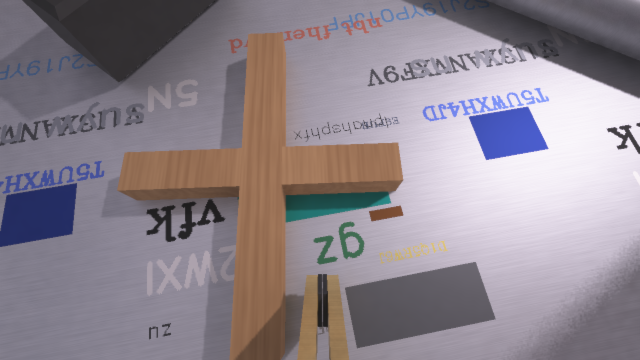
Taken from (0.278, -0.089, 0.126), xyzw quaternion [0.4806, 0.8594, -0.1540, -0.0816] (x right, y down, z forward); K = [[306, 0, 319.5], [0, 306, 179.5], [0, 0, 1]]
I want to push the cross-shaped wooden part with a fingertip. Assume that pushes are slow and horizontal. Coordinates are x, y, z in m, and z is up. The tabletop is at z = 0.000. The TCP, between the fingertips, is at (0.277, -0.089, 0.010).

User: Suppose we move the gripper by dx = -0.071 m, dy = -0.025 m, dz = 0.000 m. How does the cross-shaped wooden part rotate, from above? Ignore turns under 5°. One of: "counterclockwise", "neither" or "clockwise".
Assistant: counterclockwise

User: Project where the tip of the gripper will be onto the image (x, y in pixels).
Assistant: (357, 112)

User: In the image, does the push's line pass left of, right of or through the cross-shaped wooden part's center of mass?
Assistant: Right of it
